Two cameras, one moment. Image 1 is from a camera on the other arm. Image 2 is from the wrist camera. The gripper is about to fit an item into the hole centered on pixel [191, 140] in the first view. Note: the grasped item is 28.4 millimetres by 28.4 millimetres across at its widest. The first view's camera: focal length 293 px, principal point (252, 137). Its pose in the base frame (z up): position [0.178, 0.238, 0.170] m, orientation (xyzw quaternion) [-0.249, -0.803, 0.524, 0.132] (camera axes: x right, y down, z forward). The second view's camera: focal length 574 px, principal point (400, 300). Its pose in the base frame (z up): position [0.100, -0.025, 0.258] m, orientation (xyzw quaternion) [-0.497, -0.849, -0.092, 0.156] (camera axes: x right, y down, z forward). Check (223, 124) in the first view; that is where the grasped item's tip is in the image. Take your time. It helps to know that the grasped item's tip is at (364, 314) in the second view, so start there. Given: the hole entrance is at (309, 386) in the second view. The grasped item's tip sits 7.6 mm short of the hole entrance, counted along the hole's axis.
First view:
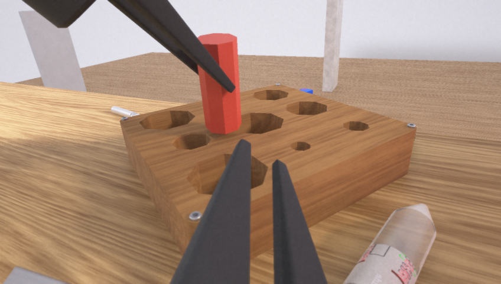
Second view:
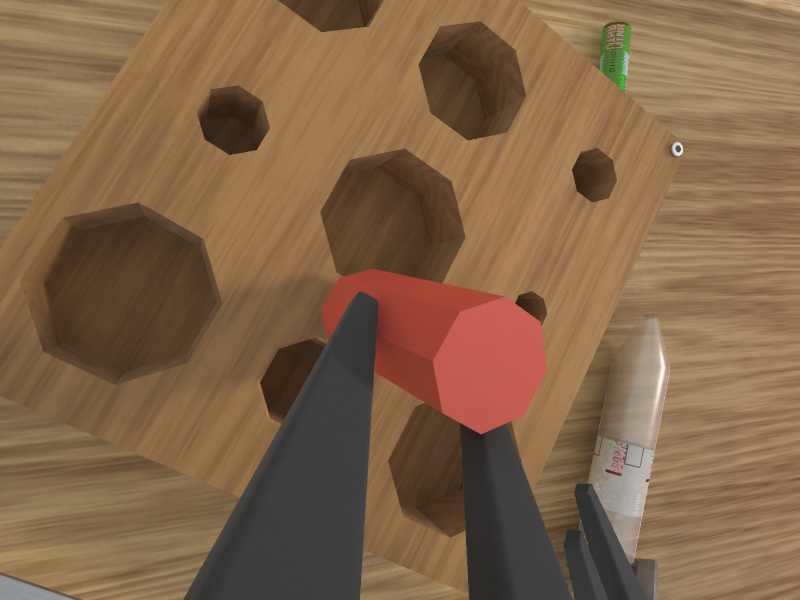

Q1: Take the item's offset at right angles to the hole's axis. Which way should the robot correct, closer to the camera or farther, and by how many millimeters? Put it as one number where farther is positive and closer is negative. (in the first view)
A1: -8 mm
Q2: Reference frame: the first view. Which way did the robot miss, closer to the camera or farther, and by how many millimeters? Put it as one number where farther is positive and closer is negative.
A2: +8 mm
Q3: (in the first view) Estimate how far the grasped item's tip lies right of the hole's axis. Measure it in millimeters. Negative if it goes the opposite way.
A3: 28
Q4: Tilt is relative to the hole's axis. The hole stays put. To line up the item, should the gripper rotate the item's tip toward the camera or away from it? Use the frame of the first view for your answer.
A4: Rotate the tip 9° toward the camera.
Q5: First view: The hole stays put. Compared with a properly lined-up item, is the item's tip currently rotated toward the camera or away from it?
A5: The tip is rotated 9° away from the camera.
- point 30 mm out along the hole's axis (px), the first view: (186, 105)
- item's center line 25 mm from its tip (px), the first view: (221, 98)
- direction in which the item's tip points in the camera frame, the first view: [0.03, 0.83, 0.56]
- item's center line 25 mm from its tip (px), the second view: (398, 328)
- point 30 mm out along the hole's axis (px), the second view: (331, 401)
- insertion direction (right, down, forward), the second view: [-0.36, 0.00, 0.93]
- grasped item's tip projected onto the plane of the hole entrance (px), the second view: (358, 314)
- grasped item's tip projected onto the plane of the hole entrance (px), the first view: (224, 132)
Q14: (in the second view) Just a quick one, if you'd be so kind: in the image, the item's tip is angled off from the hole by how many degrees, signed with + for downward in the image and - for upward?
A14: -5°
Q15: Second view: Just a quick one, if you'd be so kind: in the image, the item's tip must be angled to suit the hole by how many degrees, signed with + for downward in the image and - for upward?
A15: +5°
